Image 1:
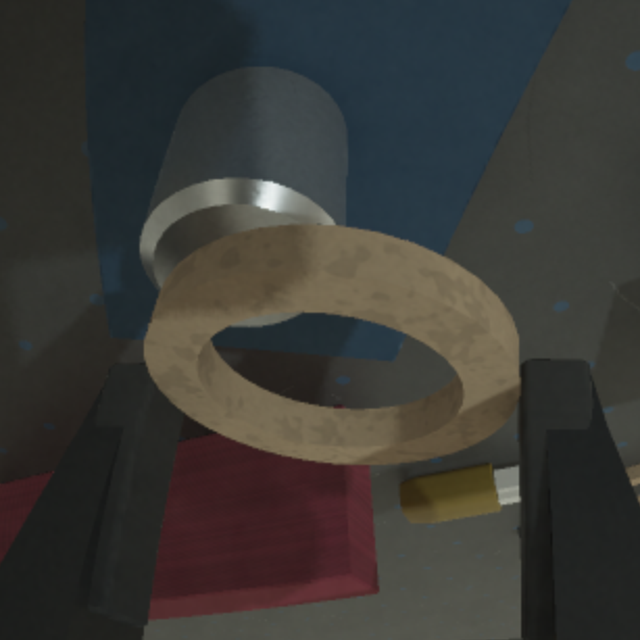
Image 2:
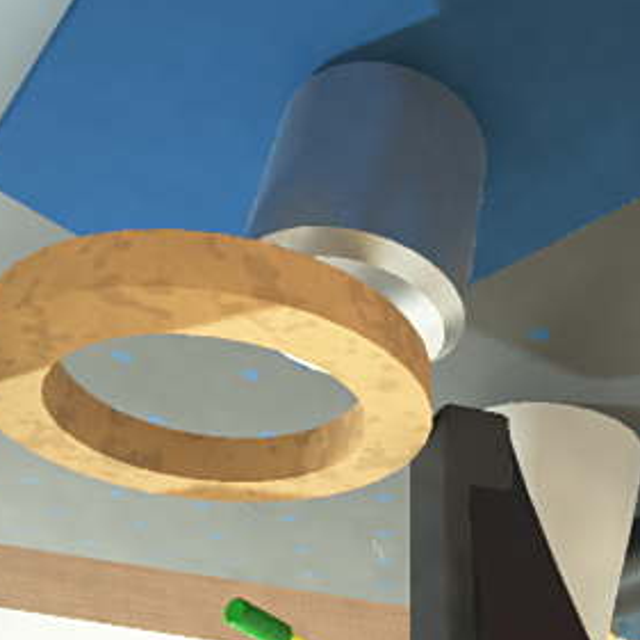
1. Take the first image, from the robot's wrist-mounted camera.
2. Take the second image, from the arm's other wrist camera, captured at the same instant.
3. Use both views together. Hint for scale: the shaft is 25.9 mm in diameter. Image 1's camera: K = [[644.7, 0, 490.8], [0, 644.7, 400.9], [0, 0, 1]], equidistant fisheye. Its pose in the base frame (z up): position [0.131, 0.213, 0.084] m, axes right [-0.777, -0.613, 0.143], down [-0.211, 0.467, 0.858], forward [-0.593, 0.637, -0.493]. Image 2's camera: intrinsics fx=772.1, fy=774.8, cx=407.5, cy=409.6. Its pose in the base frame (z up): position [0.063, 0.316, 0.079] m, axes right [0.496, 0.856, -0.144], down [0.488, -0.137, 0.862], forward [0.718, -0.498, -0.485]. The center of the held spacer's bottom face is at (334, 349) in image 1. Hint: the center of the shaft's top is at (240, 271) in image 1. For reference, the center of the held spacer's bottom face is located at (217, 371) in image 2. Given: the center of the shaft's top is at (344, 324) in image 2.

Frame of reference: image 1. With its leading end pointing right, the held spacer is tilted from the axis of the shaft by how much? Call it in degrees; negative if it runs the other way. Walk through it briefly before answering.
Leading end at (334, 349)
10 mm back along its center line: (323, 431)
If it were straight, that would be at (336, 429)
The difference has a component of 12.3 px left
At about 9.64 px/mm, that's 12.3 / 9.64 = 1.3 mm
Its rear end leans asin(1.3 / 10) = 7° that way, so its leading end points right
=> 7

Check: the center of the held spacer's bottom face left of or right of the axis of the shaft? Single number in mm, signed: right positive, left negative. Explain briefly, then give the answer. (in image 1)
Leading end at (334, 349), shaft at (240, 271)
Gap along the axis ≈ 11.6 mm
Pushed straight on, it lands at (334, 271)
Its miss has a component of 94.3 px right
Scale that way ≈ 8.2 px/mm
Offset = 94.3 / 8.2 = 11.5 mm
=> 11.5

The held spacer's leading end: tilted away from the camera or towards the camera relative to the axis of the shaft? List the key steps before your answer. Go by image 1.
Leading end at (334, 349)
10 mm back along its center line: (323, 431)
If it were straight, that would be at (336, 429)
The difference has a component of 3.4 px away from the camera
At about 4.69 px/mm, that's 3.4 / 4.69 = 0.7 mm
Its rear end leans asin(0.7 / 10) = 4° that way, so its leading end points towards the camera
=> towards
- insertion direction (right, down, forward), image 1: [-0.14, -0.86, 0.49]
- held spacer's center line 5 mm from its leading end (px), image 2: (211, 418)
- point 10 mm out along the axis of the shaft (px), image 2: (326, 403)
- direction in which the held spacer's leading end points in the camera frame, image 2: [0.00, -0.88, 0.47]
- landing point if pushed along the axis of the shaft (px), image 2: (247, 275)
